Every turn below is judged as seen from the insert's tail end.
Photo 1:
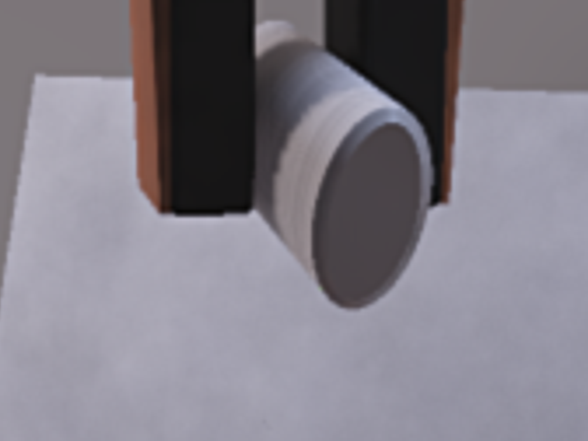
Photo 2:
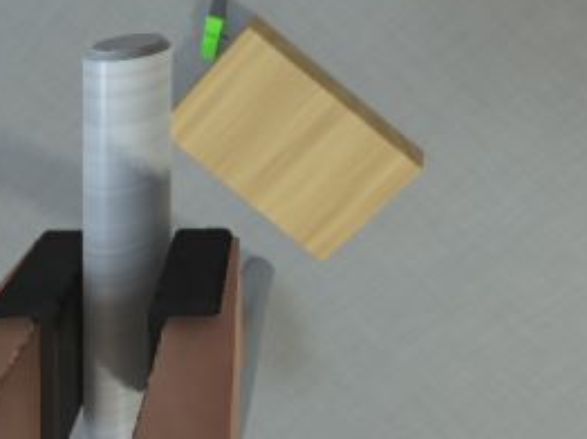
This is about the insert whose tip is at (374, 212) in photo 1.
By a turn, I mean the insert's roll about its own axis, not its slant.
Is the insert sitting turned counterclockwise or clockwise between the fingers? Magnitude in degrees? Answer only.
Counterclockwise, 11.8°
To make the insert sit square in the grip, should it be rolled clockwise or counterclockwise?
Clockwise
